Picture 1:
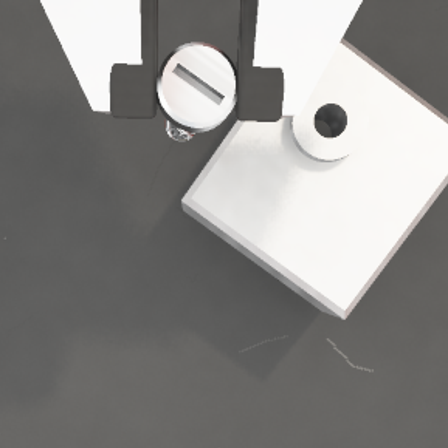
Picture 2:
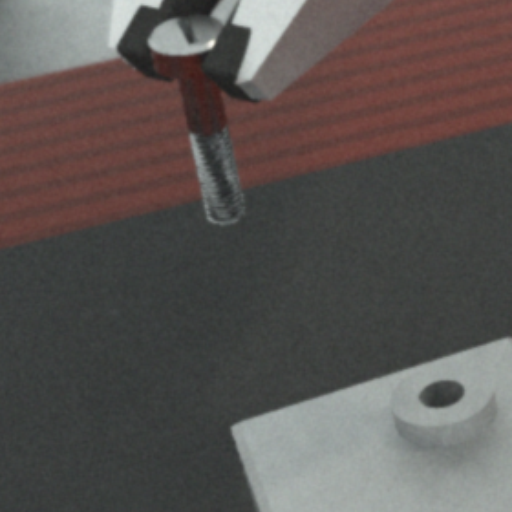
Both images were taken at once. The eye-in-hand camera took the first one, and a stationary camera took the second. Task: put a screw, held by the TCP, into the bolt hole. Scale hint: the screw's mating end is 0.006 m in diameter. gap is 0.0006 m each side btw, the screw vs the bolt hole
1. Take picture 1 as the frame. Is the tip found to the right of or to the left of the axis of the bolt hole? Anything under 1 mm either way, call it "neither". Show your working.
Tip at (181, 124), bolt hole at (330, 120)
Gap along the axis ≈ 28.5 mm
Pushed straight in, it lands at (183, 148)
Its miss has a component of 146.7 px to the left
Scale that way ≈ 4.67 px/mm
Offset = 146.7 / 4.67 = 31.4 mm
So: Left
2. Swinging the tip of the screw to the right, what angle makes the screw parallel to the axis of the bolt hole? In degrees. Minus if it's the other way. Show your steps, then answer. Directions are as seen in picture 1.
Tip at (181, 124)
30 mm back along its center line: (197, 86)
If it were straight, that would be at (177, 85)
The difference has a component of 20.0 px to the right
At about 7.21 px/mm, that's 20.0 / 7.21 = 2.8 mm
Its tail end leans asin(2.8 / 30) = 5° that way, so its tip points to the left
So: 5
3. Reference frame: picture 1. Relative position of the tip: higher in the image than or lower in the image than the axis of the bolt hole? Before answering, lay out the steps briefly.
Tip at (181, 124), bolt hole at (330, 120)
Gap along the axis ≈ 28.5 mm
Pushed straight in, it lands at (183, 148)
Its miss has a component of 27.5 px toward the bottom of the picture
Scale that way ≈ 4.8 px/mm
Offset = 27.5 / 4.8 = 5.7 mm
So: Lower
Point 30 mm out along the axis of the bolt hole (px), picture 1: (361, 88)
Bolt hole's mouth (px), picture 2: (441, 394)
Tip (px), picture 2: (226, 214)
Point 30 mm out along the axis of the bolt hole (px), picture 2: (406, 229)
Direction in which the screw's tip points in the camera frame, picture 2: [0.06, 0.78, 0.63]
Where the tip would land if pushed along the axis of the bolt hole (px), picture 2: (269, 365)
